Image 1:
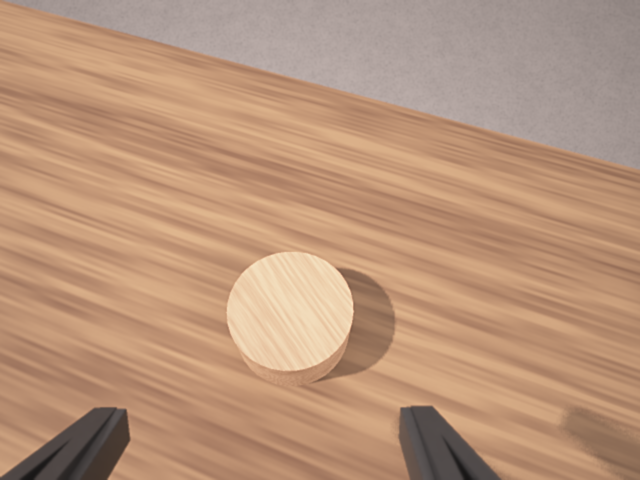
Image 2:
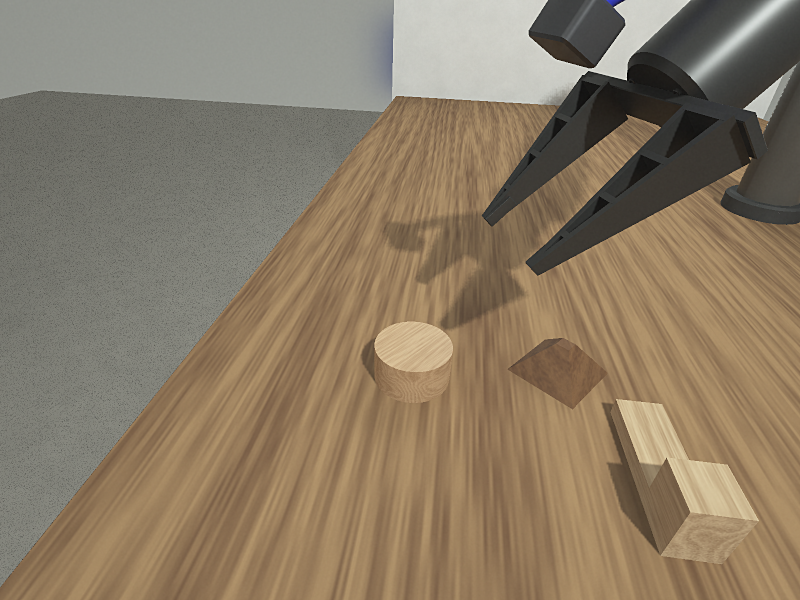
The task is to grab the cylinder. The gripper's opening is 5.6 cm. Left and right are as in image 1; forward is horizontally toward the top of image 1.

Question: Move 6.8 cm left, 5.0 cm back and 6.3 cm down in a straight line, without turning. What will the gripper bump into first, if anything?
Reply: Nothing
